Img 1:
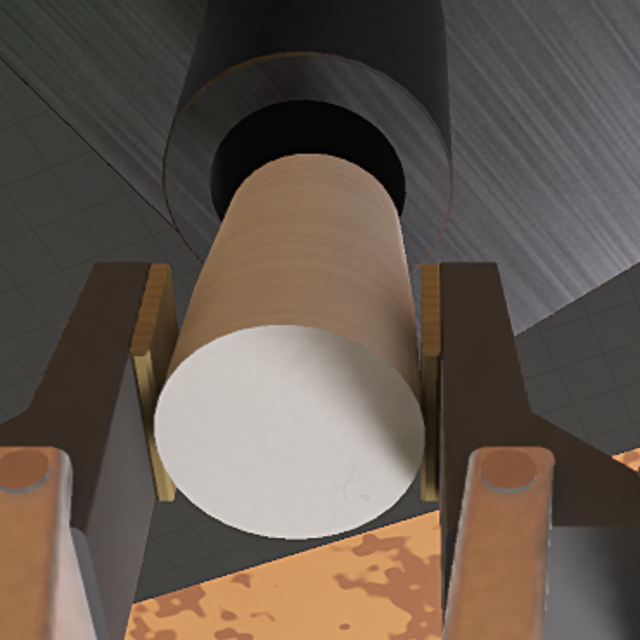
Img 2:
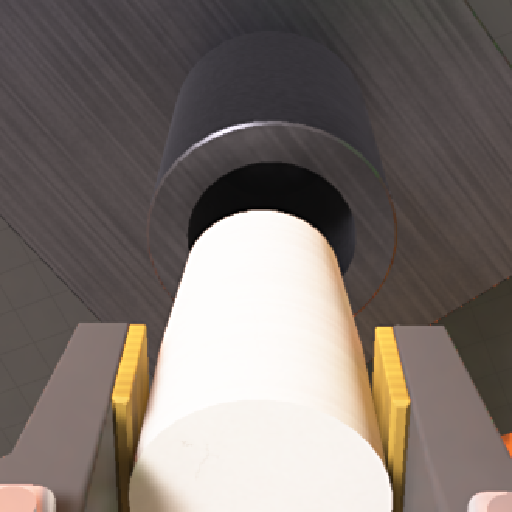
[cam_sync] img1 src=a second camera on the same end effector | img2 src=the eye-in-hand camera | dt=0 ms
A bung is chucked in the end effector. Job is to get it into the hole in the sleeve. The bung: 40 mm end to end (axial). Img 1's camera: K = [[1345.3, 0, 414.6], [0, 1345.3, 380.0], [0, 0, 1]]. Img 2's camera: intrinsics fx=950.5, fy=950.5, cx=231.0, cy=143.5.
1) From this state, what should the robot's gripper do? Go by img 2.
Swing the bung's back end 2.7 degrees toward the viewer, pivoting on its leading end. Shift the bung 1 mm to the right. Then push it straight in.
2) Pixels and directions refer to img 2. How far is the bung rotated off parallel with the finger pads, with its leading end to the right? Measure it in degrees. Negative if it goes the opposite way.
0.3
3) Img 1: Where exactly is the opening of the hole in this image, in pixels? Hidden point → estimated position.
[308, 189]
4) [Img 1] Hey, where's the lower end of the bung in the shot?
[313, 232]
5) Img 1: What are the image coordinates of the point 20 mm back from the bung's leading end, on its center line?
[303, 323]
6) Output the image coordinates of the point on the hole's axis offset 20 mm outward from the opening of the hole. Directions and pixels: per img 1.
[297, 277]
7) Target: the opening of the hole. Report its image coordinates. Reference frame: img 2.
[271, 239]
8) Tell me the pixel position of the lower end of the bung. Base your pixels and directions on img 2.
[262, 277]
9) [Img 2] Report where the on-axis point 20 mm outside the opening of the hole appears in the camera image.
[272, 313]
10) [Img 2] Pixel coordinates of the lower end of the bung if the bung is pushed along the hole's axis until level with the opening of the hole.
[262, 240]
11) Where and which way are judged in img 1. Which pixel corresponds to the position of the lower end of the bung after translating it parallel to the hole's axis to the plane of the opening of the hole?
[318, 188]
